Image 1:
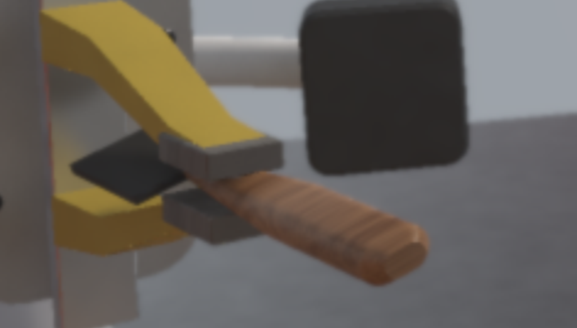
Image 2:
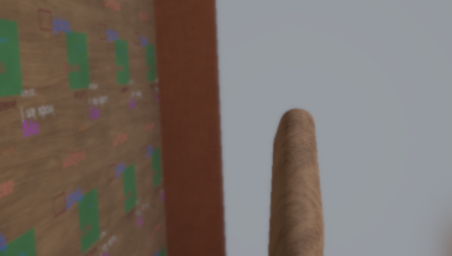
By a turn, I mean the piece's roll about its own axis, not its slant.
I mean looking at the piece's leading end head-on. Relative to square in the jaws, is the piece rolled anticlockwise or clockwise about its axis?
anticlockwise
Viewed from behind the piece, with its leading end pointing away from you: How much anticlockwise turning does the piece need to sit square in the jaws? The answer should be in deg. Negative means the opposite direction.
18
